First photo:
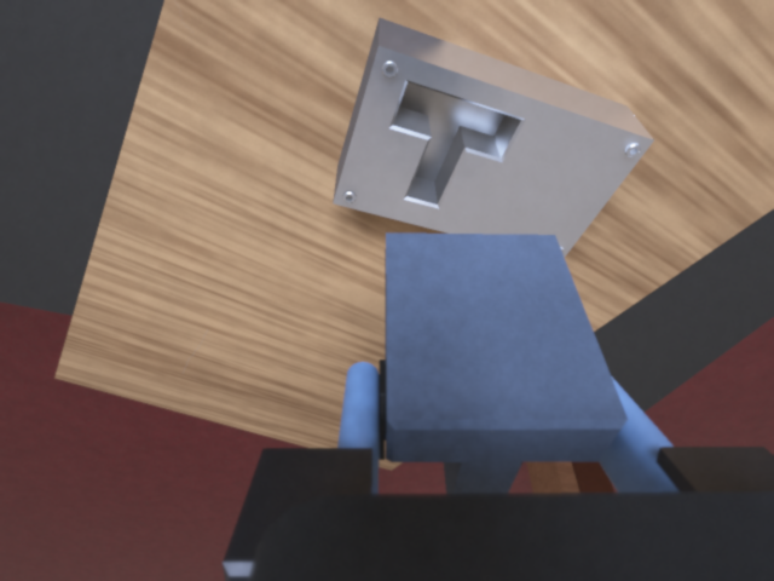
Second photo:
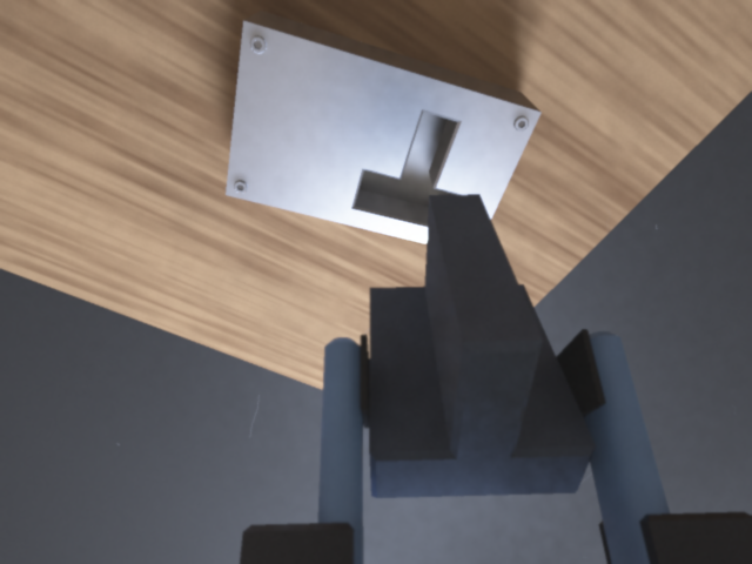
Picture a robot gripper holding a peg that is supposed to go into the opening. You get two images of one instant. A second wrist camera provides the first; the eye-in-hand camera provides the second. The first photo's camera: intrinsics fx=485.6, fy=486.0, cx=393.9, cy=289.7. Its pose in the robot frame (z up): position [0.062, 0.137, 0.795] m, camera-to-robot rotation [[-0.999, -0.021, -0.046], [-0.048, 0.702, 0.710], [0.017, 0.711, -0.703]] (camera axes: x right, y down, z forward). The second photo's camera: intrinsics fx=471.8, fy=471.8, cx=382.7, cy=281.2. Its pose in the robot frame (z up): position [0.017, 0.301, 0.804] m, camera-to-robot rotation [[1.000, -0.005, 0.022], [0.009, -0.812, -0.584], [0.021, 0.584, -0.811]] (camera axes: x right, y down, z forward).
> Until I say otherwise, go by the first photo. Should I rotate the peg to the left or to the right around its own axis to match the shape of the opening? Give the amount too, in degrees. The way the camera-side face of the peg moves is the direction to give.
right, 17°
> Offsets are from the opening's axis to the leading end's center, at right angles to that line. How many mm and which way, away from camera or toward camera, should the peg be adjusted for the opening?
2.0 mm toward the camera.
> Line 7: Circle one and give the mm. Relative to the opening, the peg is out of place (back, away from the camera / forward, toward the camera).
Back, away from the camera, 2.0 mm
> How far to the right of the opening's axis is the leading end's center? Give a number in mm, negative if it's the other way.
-1.4
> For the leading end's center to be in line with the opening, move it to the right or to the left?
right
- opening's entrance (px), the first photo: (442, 156)
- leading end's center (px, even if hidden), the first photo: (459, 290)
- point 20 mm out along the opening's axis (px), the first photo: (447, 186)
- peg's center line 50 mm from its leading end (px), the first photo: (487, 464)
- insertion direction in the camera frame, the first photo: [-0.02, -0.71, 0.70]
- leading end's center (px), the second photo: (447, 264)
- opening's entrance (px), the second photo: (421, 172)
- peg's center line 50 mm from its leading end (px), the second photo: (484, 419)
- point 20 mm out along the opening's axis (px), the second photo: (426, 194)
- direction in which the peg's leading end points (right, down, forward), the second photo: [-0.02, -0.58, 0.81]
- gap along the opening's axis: 67.5 mm
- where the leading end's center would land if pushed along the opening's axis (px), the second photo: (424, 166)
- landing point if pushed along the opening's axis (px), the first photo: (439, 161)
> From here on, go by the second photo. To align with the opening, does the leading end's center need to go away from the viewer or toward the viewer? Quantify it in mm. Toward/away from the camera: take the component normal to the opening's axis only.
away, 2.0 mm
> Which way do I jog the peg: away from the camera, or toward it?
away
